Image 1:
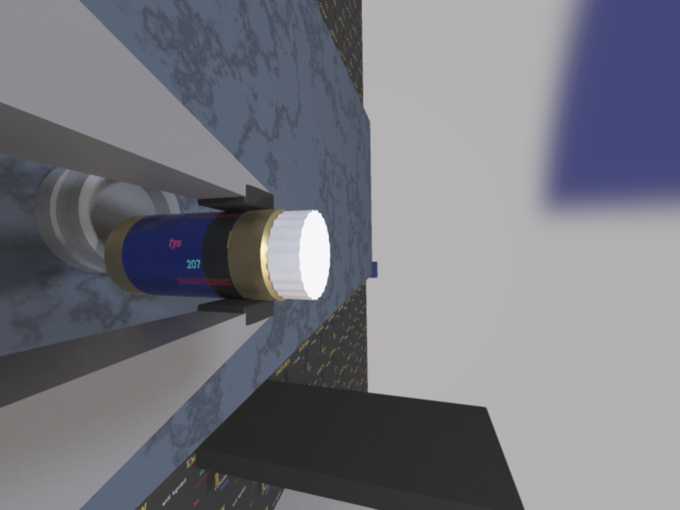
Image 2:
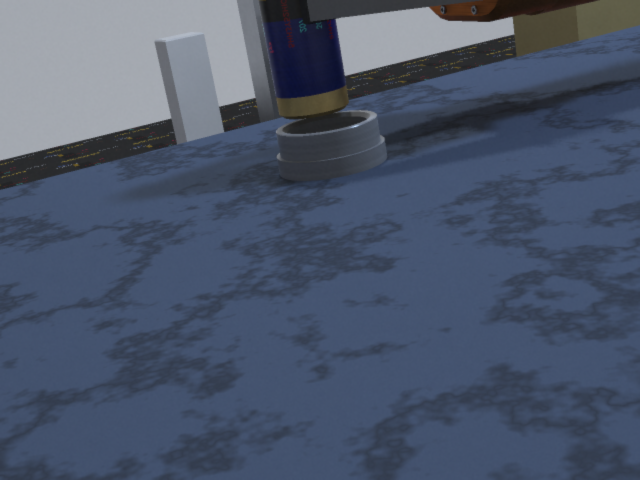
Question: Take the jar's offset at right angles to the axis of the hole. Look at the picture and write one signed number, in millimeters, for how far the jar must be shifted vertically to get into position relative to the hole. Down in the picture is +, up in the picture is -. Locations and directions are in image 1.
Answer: -18.5 mm
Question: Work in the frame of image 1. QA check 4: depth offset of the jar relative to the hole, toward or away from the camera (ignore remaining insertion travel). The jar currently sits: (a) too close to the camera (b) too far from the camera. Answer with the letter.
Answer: a
